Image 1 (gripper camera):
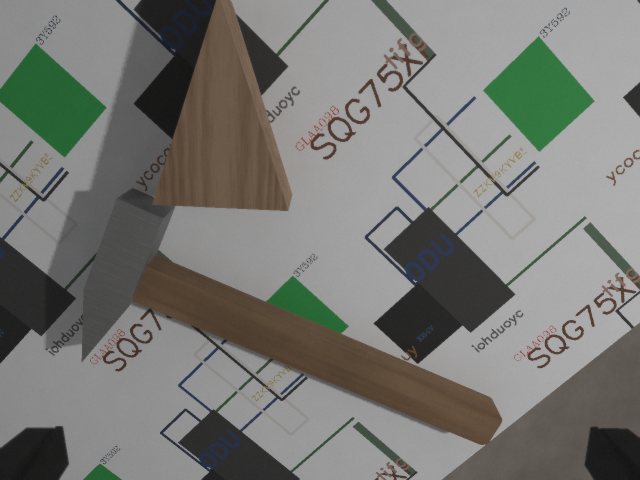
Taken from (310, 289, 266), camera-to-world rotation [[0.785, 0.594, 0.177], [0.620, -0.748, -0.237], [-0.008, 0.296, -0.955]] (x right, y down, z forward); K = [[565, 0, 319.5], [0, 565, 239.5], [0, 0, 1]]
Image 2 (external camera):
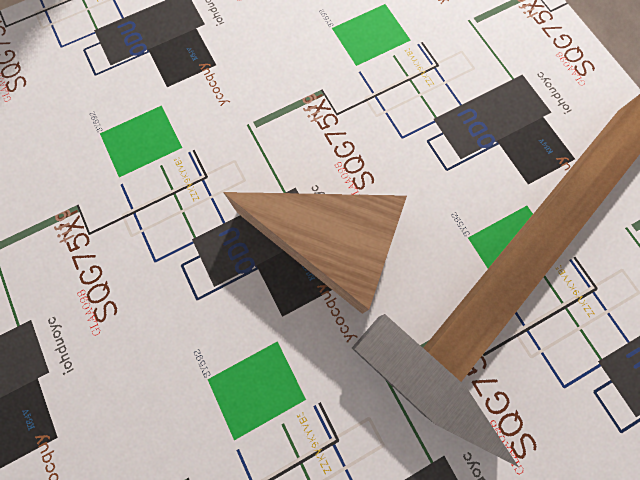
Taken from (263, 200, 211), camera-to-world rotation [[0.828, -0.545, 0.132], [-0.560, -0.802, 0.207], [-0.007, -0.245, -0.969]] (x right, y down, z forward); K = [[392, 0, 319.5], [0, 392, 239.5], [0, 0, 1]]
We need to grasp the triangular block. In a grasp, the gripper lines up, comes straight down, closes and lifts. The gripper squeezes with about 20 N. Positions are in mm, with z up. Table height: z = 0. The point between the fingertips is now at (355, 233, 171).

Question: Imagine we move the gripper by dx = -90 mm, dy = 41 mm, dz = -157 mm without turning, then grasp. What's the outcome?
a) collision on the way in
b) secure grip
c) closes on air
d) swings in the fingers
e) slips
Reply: b
